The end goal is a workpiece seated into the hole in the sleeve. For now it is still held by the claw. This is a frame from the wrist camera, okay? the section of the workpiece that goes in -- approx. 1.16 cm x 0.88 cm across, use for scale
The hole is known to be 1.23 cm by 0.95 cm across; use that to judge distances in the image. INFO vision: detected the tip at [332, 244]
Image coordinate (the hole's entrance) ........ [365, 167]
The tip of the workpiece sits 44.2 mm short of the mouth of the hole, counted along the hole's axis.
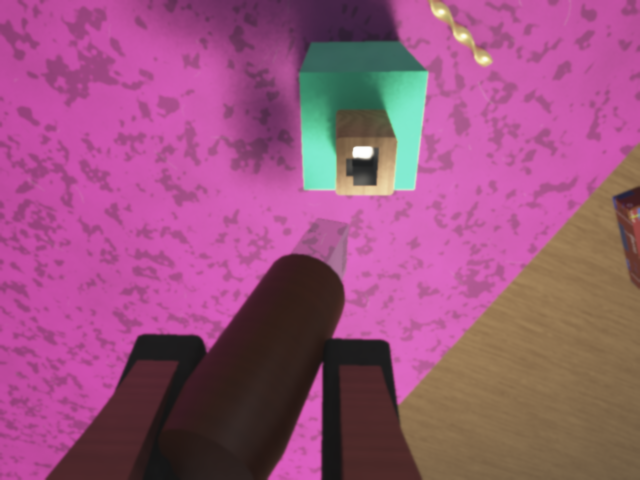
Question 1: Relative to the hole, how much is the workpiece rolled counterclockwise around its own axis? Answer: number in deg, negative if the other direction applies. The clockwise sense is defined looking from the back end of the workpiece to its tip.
-1
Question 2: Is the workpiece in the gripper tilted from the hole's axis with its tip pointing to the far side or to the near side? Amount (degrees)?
Far side, 2 deg
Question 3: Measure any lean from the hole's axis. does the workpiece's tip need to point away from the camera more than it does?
no
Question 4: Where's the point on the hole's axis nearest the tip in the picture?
[377, 252]
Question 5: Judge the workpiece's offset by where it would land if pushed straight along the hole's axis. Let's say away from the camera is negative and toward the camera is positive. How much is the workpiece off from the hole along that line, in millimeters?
+2.8 mm
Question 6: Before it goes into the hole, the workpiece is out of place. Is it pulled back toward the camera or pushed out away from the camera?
Pulled back
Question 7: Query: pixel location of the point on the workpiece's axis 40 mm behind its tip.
[238, 411]
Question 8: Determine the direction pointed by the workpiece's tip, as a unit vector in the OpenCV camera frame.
[0.32, -0.50, 0.81]
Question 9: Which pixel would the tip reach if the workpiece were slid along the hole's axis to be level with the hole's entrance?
[334, 161]
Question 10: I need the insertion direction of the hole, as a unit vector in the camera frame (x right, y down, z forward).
[0.04, -0.53, 0.85]
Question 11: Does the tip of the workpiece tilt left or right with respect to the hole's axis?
Right
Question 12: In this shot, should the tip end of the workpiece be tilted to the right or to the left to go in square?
It should be tilted to the left.
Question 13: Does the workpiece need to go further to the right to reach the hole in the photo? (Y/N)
Y
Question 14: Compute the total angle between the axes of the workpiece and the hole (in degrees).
16 deg
